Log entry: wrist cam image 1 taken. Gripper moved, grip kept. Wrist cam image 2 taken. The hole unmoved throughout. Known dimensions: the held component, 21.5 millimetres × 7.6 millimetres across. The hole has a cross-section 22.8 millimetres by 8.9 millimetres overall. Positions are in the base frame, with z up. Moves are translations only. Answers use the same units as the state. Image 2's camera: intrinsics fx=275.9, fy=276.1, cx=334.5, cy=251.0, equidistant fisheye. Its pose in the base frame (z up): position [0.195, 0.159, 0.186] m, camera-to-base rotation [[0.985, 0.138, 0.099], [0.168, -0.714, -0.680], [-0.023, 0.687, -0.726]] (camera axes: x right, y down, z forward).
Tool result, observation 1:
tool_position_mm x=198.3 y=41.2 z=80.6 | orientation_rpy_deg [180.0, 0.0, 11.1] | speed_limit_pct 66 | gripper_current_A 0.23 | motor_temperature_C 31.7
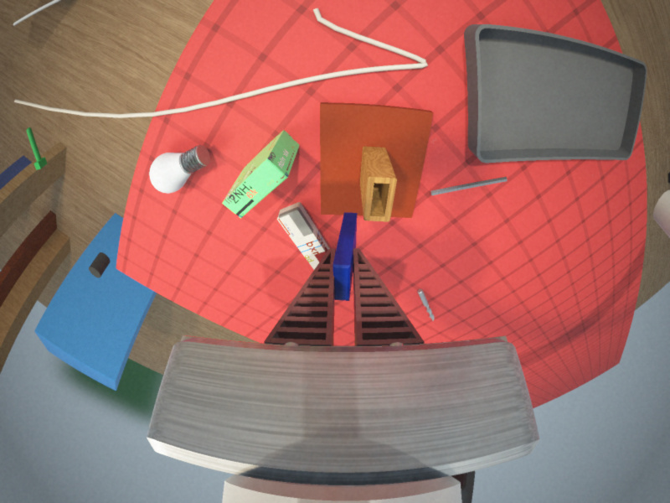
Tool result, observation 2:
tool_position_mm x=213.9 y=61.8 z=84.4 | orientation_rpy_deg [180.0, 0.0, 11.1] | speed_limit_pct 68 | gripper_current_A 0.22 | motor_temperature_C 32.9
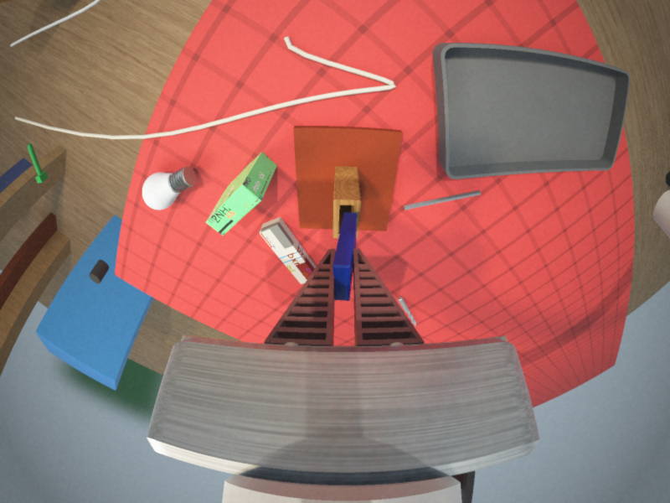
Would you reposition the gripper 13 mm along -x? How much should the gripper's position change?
x=-13.0 y=0.0 z=0.0
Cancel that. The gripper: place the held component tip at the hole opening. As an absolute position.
x=211.1 y=62.7 z=78.7
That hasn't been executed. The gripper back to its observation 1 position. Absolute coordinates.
x=198.3 y=41.2 z=80.6
